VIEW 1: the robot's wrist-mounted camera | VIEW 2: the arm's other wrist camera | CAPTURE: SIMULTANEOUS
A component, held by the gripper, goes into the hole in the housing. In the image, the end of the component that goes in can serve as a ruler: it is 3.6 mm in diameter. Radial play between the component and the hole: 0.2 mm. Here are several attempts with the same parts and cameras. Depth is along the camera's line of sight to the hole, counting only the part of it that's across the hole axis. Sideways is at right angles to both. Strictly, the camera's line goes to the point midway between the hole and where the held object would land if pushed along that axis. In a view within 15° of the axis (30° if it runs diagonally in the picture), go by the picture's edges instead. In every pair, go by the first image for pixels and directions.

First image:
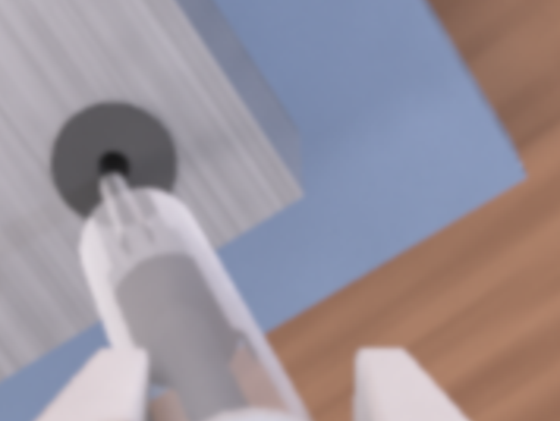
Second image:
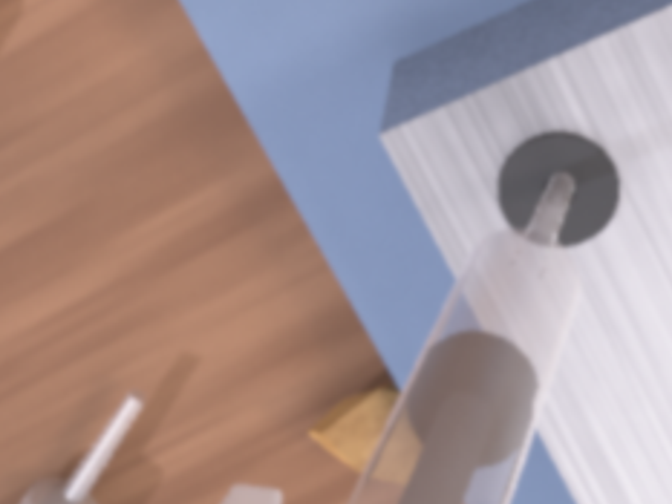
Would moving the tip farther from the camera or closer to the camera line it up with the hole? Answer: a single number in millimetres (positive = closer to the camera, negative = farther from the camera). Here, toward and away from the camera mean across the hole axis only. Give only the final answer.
+1.8
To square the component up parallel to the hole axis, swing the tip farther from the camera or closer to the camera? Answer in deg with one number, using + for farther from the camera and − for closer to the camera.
-6

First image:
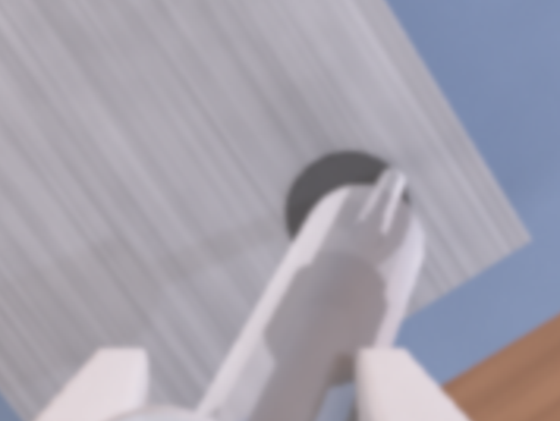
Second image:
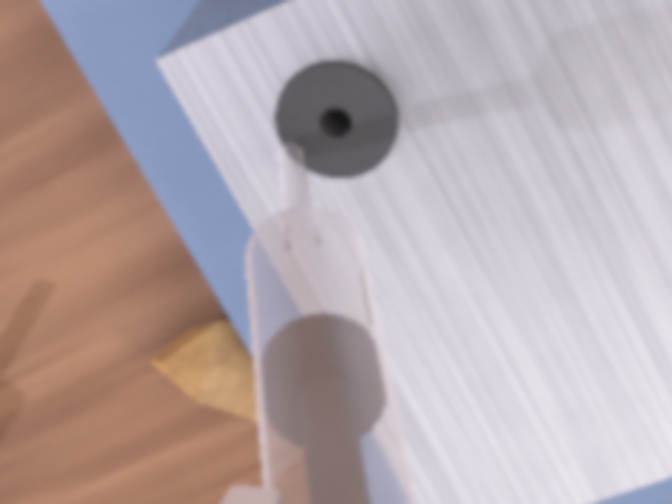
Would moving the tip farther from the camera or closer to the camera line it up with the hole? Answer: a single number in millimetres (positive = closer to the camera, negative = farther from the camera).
-2.1
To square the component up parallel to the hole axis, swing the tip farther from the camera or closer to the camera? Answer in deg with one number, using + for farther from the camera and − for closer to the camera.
-6

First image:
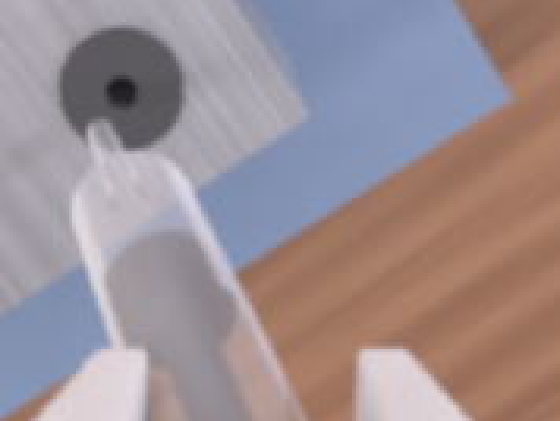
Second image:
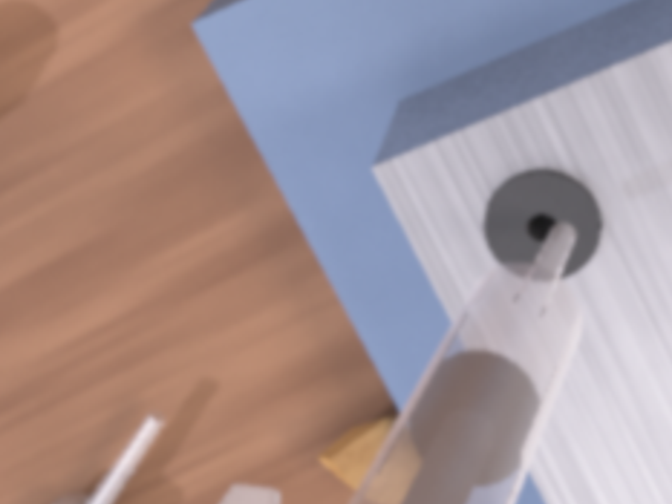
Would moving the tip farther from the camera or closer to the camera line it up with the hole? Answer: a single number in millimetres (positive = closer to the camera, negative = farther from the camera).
+2.6
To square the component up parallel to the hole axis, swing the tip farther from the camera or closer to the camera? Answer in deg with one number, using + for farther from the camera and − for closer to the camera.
0

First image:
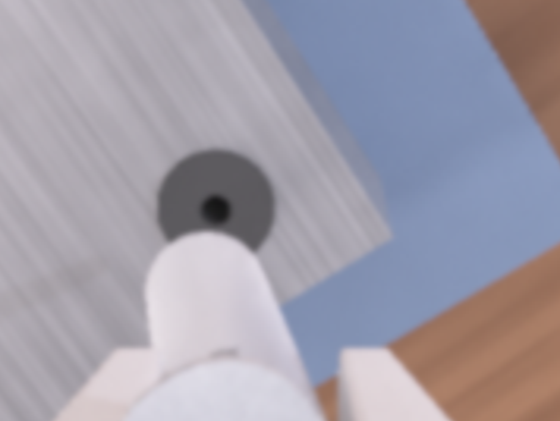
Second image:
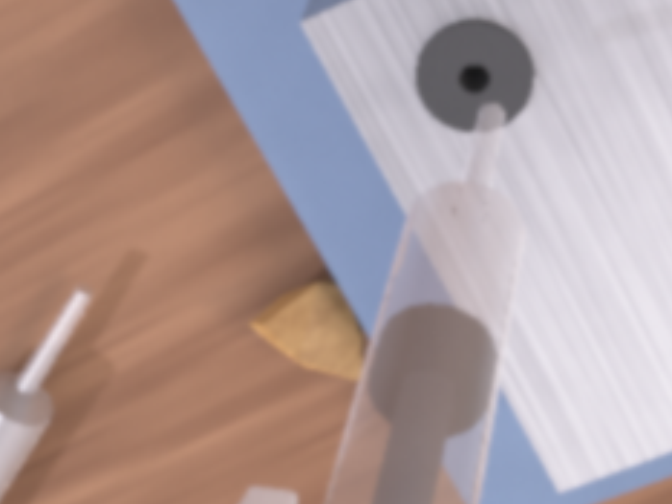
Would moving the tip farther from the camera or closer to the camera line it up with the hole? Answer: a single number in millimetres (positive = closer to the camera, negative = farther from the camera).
+1.0
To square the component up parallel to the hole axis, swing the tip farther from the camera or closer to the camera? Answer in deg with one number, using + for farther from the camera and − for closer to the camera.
-8
